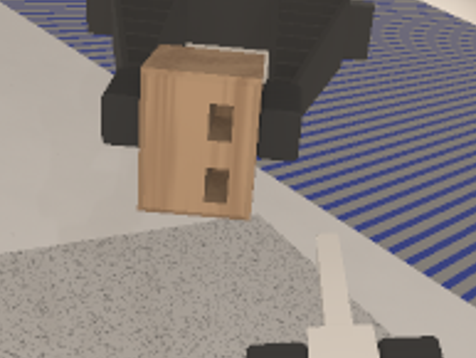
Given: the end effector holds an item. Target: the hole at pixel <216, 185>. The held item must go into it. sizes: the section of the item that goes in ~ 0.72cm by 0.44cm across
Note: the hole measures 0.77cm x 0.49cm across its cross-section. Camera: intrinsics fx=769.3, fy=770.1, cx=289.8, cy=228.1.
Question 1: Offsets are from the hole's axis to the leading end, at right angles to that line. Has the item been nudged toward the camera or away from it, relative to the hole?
Away from it

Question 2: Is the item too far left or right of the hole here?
right

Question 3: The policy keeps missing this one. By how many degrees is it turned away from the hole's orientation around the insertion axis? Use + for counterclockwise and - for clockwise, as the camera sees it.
9°
